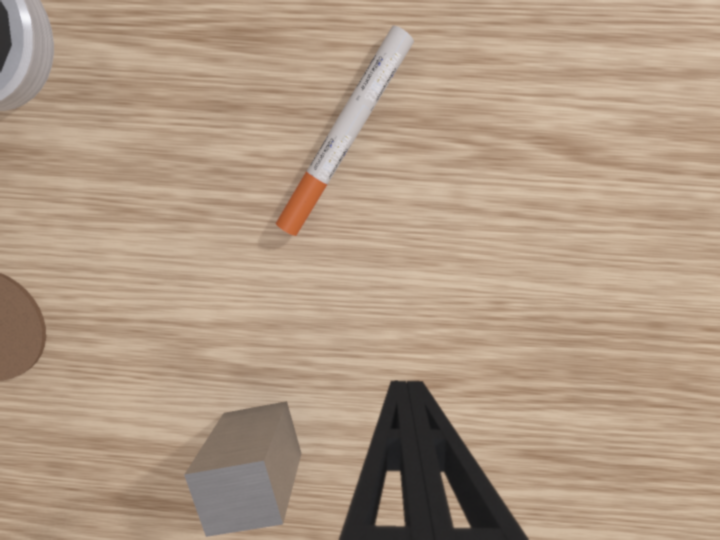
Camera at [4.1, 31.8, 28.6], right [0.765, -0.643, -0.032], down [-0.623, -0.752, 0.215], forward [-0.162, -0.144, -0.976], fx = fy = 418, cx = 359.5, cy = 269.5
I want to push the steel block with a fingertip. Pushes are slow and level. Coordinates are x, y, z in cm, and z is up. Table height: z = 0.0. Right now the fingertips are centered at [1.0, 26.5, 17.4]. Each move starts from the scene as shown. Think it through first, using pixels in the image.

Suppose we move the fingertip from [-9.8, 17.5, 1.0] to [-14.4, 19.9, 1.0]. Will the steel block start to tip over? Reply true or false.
Center of mass: [250, 462]
Path: [352, 451] to [285, 463]
The push is 1.0 cm up, and the edge of the base is 2.9 cm past the center of mass.
Tipping takes table friction over about 2.9, and most tables have less.
Answer: false

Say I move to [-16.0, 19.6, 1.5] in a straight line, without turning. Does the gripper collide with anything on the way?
Path of the gripper's tip: [406, 392] to [270, 481]
Height above the table: 17.4 cm to 1.5 cm
After 18.0 cm, a finger hits the steel block at [272, 490].
Answer: Yes

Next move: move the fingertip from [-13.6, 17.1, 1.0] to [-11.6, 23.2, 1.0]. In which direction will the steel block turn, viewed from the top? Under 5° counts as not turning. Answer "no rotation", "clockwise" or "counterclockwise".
Center of mass: [250, 462]
Path: [318, 482] to [283, 410]
Looking along the push, its line passes 2.8 cm right of the center of mass.
Pushing on the right turns it counterclockwise.
Answer: counterclockwise

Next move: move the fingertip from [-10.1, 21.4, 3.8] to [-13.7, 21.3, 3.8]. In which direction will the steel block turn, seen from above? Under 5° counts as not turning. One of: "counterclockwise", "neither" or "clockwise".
Center of mass: [250, 462]
Path: [309, 440] to [271, 470]
Looking along the push, its line passes 1.2 cm left of the center of mass.
Pushing on the left turns it clockwise.
Answer: clockwise

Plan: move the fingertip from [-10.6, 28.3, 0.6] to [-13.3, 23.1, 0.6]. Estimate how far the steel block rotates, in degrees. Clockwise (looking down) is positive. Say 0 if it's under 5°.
Center of mass: [250, 462]
Path: [247, 350] to [268, 422]
Looking along the push, its line passes 0.9 cm left of the center of mass.
Pushing on the left turns it clockwise.
Answer: 12

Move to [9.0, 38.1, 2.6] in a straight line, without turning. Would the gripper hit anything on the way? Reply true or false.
Path of the gripper's tip: [406, 392] to [369, 34]
Height above the table: 17.4 cm to 2.6 cm
Nothing is in the way.
Answer: false

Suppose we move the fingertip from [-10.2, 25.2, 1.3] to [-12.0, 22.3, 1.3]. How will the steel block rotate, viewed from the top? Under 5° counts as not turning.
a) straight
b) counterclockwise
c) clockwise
Center of mass: [250, 462]
Path: [277, 382] to [286, 425]
Looking along the push, its line passes 2.4 cm left of the center of mass.
Pushing on the left turns it clockwise.
Answer: c

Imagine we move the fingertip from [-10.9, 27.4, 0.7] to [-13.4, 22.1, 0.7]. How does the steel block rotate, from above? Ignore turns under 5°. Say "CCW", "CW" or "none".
Center of mass: [250, 462]
Path: [252, 363] to [277, 432]
Looking along the push, its line passes 1.4 cm left of the center of mass.
Pushing on the left turns it clockwise.
Answer: CW
